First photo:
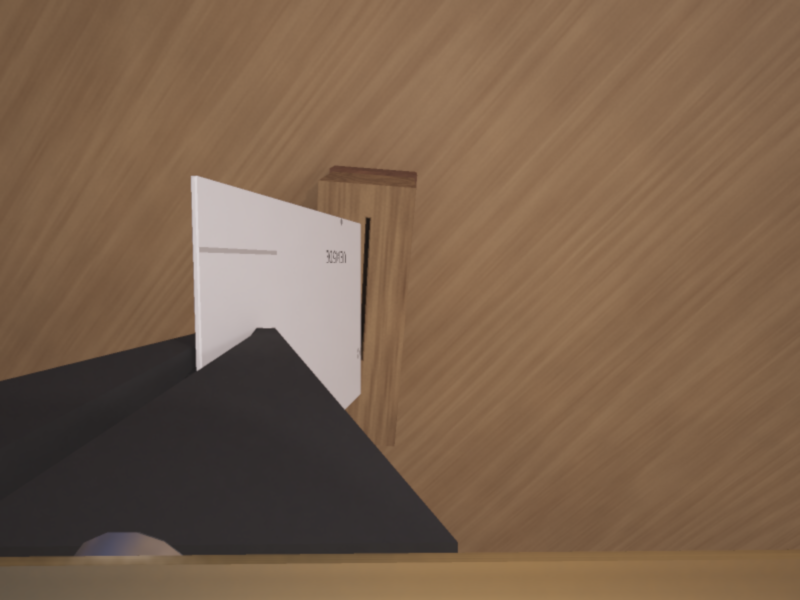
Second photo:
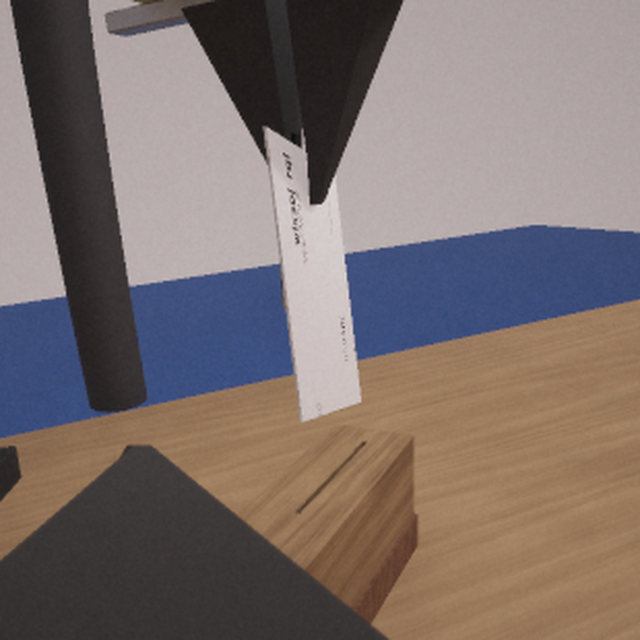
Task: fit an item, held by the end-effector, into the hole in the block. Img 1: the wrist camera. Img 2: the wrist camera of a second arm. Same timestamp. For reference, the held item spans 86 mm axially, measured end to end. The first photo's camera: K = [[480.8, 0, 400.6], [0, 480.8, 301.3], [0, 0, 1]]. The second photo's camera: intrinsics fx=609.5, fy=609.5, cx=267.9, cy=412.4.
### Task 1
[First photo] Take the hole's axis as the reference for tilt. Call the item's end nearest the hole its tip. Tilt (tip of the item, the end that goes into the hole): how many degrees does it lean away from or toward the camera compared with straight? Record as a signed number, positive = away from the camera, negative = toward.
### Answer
12°
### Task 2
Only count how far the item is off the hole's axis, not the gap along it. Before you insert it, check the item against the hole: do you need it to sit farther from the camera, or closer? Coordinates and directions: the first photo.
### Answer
Farther
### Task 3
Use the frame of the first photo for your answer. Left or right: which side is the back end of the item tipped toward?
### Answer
Left
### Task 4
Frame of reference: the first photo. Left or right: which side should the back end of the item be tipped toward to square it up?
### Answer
Right
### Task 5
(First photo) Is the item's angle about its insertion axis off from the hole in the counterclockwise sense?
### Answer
Yes.
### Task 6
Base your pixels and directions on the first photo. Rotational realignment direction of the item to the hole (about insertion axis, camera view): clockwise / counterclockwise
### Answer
clockwise
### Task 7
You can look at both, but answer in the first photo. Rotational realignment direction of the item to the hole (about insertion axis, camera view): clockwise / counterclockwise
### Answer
clockwise
